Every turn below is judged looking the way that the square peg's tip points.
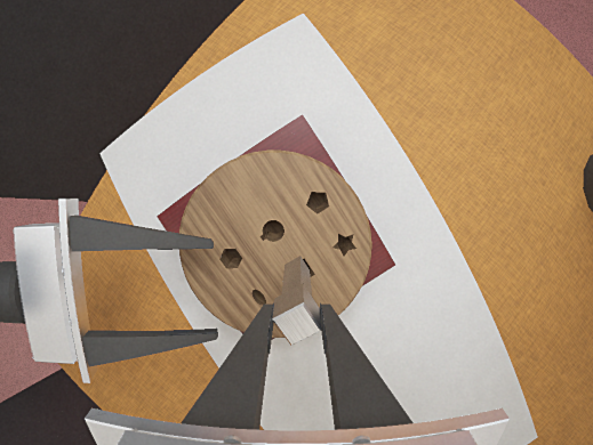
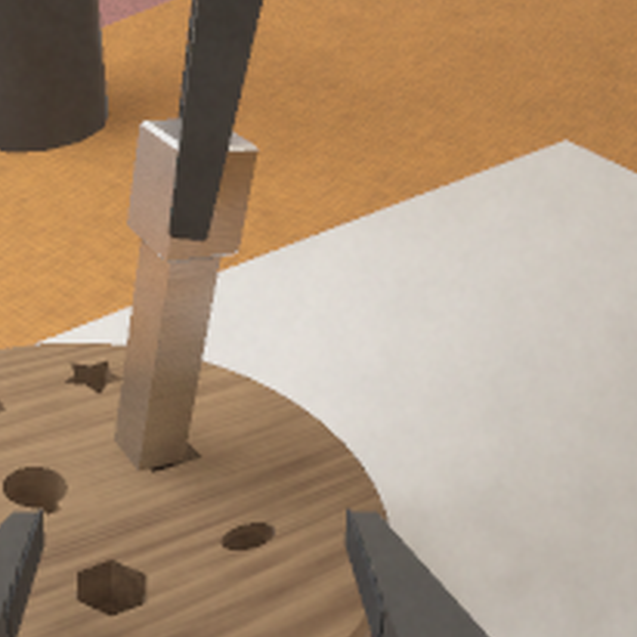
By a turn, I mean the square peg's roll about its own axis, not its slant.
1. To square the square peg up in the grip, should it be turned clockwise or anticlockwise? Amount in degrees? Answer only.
Clockwise, 31 deg
